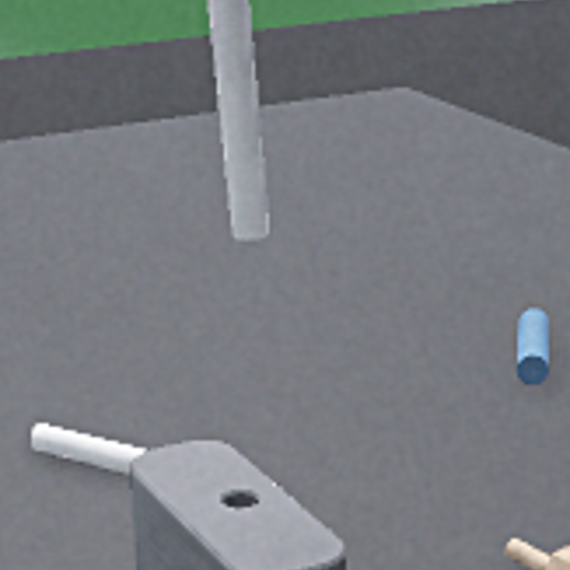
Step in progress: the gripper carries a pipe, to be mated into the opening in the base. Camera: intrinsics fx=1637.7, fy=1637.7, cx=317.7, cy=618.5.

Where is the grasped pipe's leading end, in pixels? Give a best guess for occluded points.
[251, 232]
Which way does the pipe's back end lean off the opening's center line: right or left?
Left
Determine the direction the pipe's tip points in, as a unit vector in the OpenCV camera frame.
[0.07, 0.81, 0.58]
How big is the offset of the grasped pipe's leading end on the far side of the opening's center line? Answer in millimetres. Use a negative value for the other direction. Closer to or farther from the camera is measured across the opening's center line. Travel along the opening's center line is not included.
4
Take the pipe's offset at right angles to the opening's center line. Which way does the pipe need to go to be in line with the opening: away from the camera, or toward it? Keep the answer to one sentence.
It needs to go toward the camera.
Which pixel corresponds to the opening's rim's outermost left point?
[222, 499]
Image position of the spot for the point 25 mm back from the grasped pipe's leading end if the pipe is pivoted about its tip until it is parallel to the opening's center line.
[248, 131]
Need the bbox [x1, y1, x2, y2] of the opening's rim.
[222, 490, 258, 506]
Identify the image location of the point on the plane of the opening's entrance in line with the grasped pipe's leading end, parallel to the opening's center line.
[257, 491]
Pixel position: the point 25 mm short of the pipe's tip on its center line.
[241, 134]
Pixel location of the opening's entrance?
[240, 498]
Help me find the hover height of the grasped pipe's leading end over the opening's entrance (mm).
72
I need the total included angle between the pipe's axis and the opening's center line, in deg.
6
